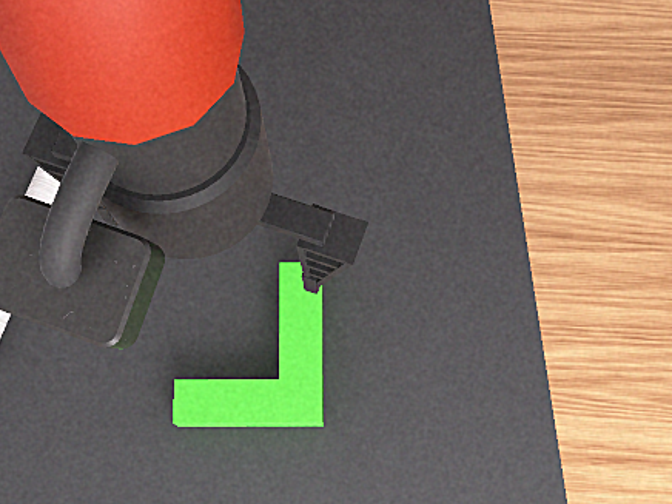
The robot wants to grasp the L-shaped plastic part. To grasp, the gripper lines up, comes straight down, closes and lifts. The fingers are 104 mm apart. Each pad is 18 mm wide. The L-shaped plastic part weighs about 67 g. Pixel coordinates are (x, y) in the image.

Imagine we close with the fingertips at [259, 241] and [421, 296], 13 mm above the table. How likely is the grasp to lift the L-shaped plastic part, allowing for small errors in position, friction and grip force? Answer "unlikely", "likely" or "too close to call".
too close to call
